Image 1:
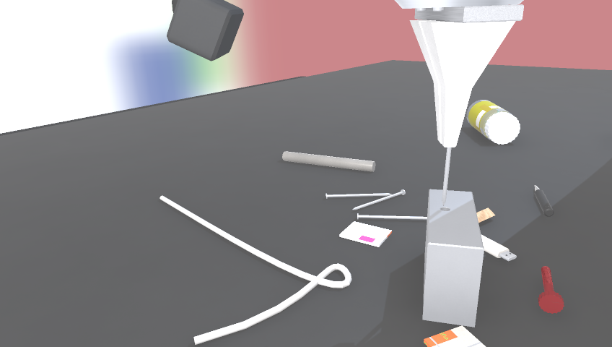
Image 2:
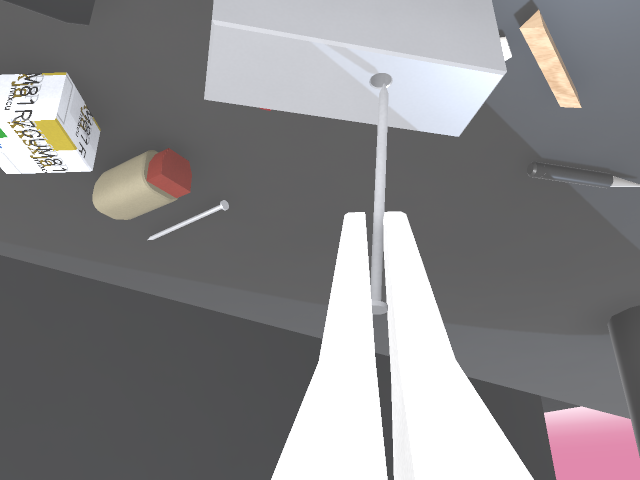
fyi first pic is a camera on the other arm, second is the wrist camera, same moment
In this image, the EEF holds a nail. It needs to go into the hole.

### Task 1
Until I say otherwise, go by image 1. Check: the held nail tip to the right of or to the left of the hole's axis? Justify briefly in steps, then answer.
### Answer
Tip at (443, 205), hole at (445, 208)
Gap along the axis ≈ 1.8 mm
Pushed straight in, it lands at (443, 208)
Its miss has a component of 2.1 px to the left
Scale that way ≈ 1.8 px/mm
Offset = 2.1 / 1.8 = 1.2 mm
So: left

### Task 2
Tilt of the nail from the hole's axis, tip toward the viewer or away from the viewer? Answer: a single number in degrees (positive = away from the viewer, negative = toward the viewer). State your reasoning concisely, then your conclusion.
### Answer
If it were straight, the nail would be seen about 66° from end-on
It's seen about 60° from end-on
Its back end leans 66 - 60 = 6° toward the viewer, so its tip points away from the viewer
So: 6

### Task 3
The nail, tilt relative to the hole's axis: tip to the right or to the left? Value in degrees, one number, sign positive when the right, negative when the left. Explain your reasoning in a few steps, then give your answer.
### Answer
Tip at (443, 205)
30 mm back along its center line: (448, 159)
If it were straight, that would be at (447, 157)
The difference has a component of 1.0 px to the right
At about 1.89 px/mm, that's 1.0 / 1.89 = 0.5 mm
Its back end leans asin(0.5 / 30) = 1° that way, so its tip points to the left
So: -1

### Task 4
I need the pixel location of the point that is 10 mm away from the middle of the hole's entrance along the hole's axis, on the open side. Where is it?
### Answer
(446, 193)

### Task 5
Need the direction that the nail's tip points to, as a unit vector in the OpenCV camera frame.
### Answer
[0.06, 0.89, 0.44]

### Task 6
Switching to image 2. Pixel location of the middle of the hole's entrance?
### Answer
(380, 81)

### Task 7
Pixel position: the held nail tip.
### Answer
(384, 83)

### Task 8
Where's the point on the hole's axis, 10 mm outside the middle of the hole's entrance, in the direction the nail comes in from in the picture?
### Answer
(383, 113)

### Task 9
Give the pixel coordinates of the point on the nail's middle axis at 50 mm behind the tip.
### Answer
(376, 268)

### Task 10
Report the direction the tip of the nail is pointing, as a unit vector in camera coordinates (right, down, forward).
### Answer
[0.08, -0.88, 0.47]

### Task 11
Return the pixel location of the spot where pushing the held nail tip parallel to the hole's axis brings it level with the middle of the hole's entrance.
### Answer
(383, 78)
